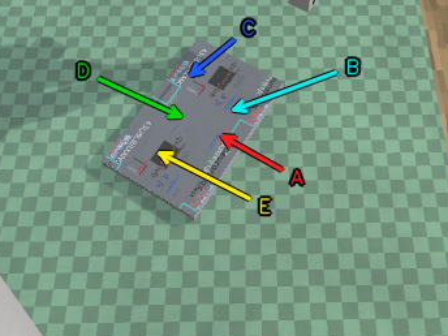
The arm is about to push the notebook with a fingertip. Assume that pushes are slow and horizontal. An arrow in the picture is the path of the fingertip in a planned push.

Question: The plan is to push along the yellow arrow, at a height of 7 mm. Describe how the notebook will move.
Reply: It slides, and turns clockwise by about 35° (seen from above).
